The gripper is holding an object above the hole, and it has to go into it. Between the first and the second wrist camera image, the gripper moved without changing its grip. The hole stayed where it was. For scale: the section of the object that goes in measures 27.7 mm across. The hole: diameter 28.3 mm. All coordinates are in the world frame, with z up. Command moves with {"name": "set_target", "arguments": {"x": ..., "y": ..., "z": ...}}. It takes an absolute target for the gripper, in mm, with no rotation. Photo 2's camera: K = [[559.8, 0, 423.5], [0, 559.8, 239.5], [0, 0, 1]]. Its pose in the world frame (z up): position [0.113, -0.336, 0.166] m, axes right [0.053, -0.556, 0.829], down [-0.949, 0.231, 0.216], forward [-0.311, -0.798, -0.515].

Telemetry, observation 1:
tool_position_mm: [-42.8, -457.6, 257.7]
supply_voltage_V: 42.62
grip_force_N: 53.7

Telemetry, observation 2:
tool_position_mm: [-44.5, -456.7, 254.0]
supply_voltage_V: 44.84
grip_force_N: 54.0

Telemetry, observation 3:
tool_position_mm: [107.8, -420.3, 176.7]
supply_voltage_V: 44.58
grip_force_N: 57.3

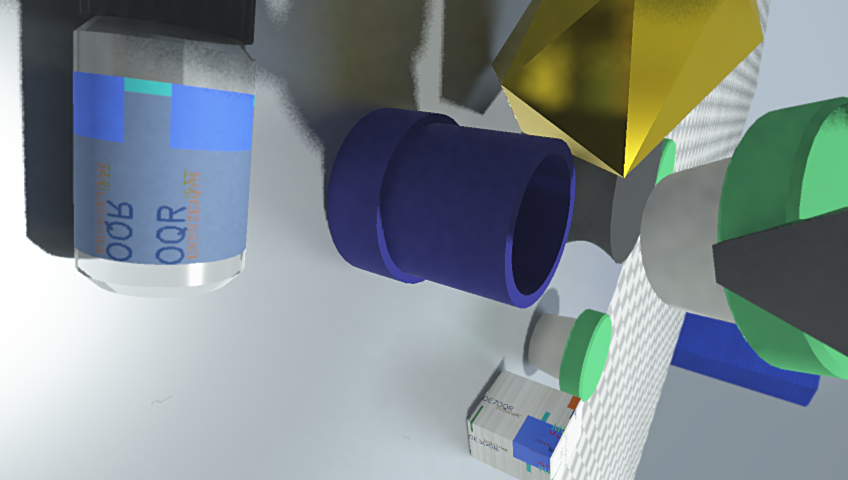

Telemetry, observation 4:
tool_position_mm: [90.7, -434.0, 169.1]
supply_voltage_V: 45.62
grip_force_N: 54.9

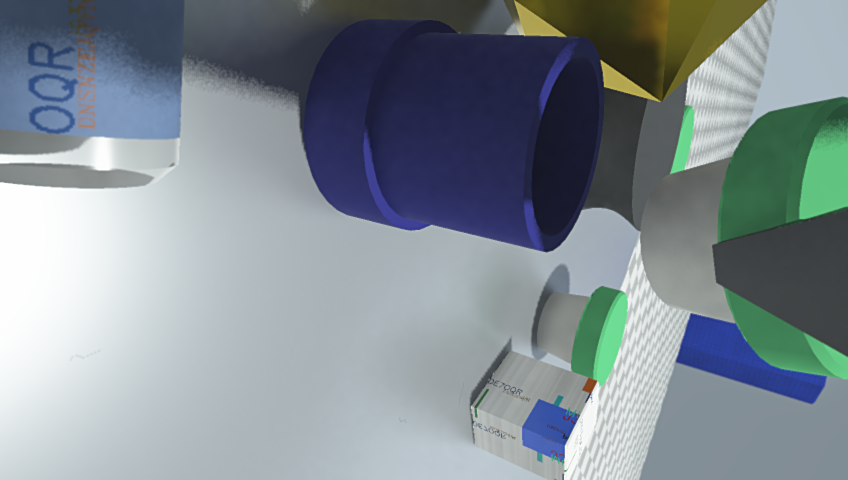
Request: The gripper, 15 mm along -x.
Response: {"name": "set_target", "arguments": {"x": 75.7, "y": -434.0, "z": 169.1}}
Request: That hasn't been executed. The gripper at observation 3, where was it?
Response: [107.8, -420.3, 176.7]
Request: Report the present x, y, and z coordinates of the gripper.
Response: [90.7, -434.0, 169.1]
